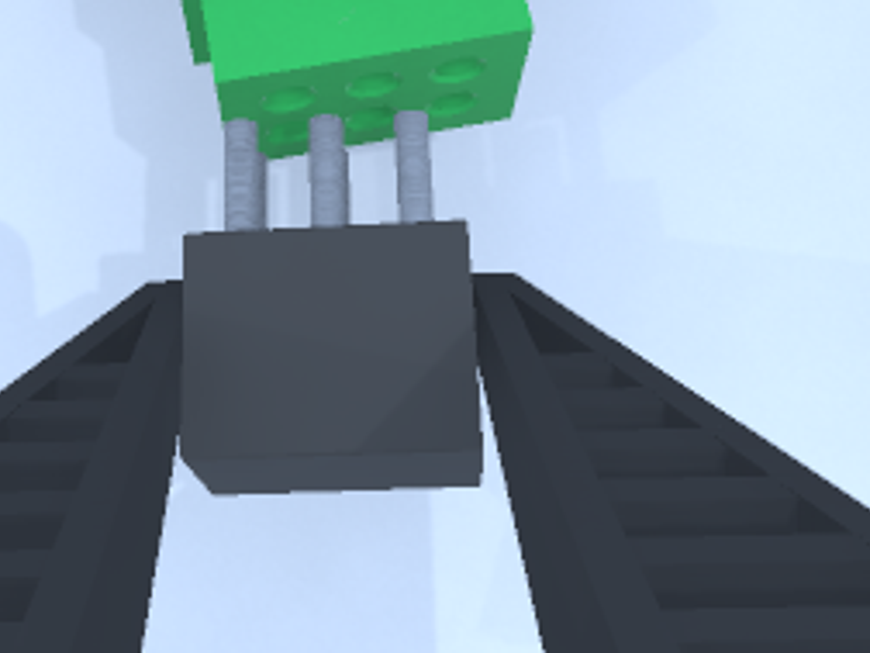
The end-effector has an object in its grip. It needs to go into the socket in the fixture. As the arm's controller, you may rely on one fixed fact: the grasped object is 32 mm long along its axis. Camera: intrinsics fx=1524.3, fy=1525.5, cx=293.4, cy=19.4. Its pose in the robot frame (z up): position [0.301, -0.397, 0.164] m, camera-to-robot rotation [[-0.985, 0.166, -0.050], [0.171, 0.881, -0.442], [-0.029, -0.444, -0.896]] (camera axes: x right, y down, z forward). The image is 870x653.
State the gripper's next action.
Tilt the object's back end 8.9° right, pivoting on its tip. Roll it 4.2° clockwise, as seen from its back end. Shift the object 4.8 mm right and 2.3 mm toward the camera. Then slide it straight in.
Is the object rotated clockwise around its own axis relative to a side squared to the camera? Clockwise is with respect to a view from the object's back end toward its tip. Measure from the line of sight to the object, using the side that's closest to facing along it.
No
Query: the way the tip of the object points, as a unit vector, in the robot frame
[-0.16, -0.99, -0.01]
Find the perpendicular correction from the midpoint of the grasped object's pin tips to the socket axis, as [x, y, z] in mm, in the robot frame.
[-4.6, 0.0, 2.7]
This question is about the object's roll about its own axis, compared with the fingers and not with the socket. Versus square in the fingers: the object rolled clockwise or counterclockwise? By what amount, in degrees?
Counterclockwise, 4.2°
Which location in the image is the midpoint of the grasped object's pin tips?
(329,137)
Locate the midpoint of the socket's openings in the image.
(373,101)
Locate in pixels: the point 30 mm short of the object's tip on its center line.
(337,456)
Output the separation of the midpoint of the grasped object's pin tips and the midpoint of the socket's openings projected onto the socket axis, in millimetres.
1.7 mm
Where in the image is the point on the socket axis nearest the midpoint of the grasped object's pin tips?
(376,118)
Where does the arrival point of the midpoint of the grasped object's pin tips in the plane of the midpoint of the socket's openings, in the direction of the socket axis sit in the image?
(325,121)
